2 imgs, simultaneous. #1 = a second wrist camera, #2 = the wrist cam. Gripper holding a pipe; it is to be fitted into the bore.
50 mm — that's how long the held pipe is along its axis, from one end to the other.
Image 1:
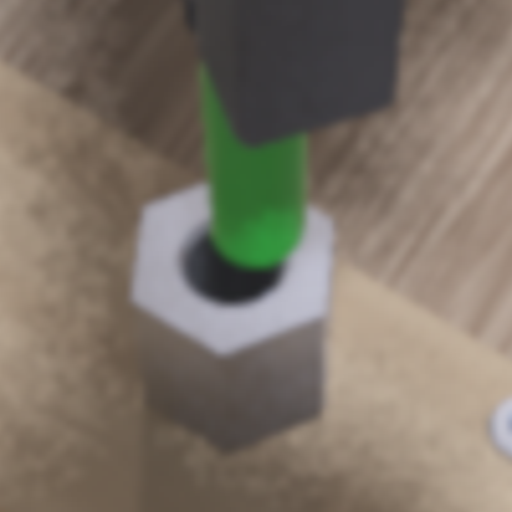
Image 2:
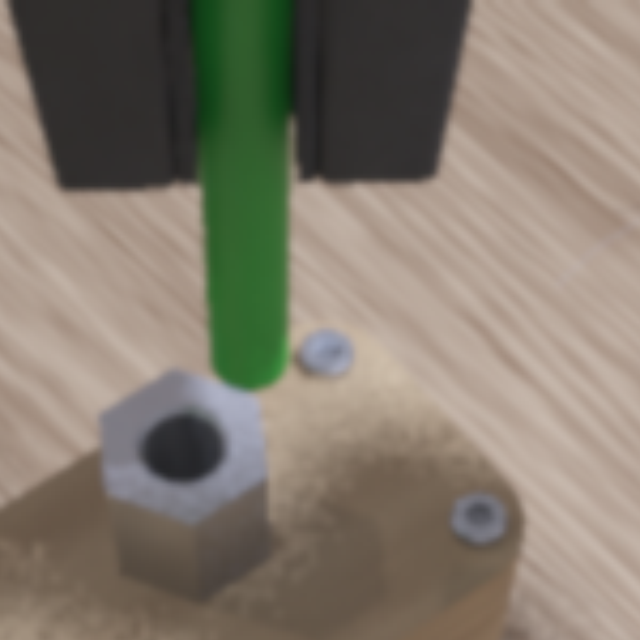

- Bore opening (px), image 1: (233, 260)
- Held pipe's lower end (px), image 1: (258, 225)
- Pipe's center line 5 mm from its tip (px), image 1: (256, 175)
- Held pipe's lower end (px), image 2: (249, 358)
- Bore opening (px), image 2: (182, 444)
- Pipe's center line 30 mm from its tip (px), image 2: (242, 47)
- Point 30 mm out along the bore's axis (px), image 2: (156, 182)
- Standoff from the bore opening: 11.0 mm
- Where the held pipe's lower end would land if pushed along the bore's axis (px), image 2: (252, 442)
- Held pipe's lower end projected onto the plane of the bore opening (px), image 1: (261, 325)
